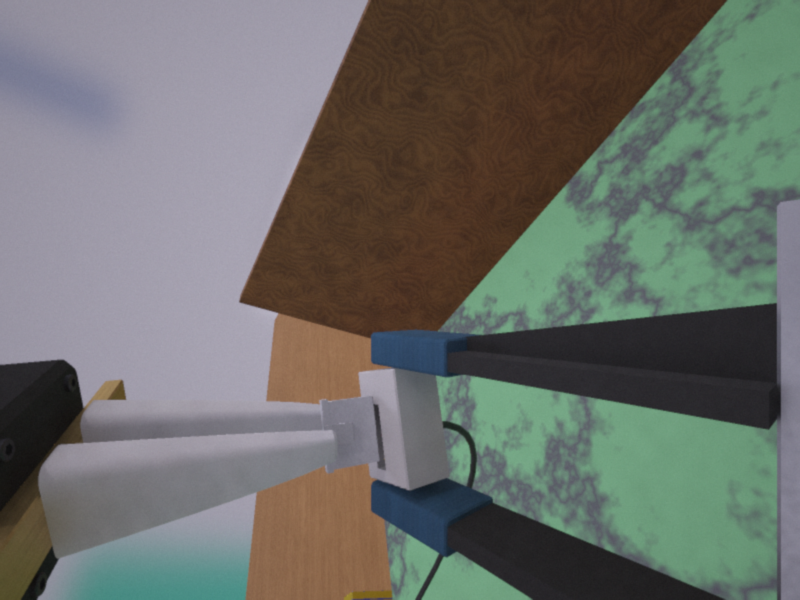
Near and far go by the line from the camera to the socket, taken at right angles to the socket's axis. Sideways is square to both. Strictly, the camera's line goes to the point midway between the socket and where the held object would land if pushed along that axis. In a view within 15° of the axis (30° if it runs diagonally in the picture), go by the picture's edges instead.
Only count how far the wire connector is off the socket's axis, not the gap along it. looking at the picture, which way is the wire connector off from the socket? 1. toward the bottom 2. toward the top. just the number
2
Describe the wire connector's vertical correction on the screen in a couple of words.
Move it down
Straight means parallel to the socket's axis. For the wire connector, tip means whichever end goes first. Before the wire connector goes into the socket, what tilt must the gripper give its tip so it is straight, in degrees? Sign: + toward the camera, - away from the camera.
-15.4°
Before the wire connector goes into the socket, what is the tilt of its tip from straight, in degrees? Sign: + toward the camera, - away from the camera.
+15.4°
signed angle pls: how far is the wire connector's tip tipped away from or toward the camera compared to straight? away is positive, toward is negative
-15.4°
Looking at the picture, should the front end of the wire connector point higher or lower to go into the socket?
higher
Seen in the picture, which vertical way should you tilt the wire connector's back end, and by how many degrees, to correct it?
Down, 3.7°
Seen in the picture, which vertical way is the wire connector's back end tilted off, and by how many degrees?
Up, 3.7°
